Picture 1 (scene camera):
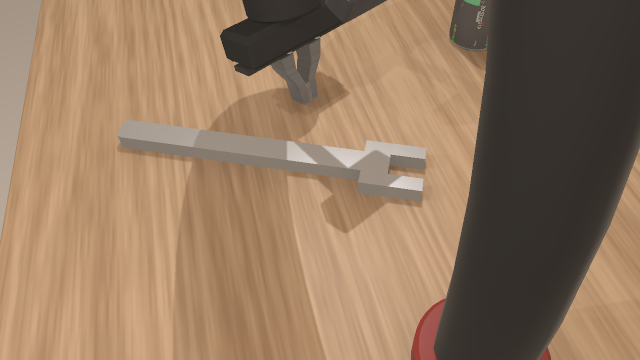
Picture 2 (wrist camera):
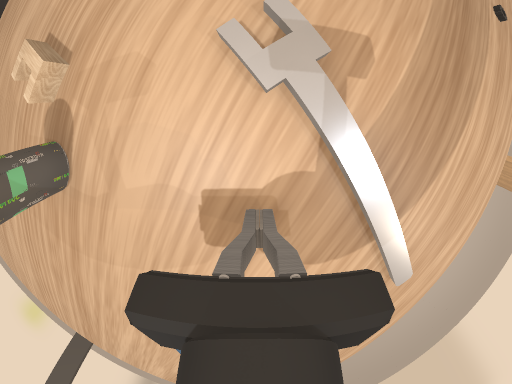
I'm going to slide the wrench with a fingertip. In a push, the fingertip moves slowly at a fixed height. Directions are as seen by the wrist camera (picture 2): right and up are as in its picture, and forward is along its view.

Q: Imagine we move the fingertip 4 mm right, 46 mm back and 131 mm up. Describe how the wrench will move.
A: It slides, and turns clockwise by about 15° (seen from above).

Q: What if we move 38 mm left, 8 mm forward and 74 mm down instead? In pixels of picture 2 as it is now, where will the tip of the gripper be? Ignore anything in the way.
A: [215, 300]

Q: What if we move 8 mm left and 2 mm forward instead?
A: [248, 218]

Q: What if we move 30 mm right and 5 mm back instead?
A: [300, 219]

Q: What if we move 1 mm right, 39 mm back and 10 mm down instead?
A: [261, 245]
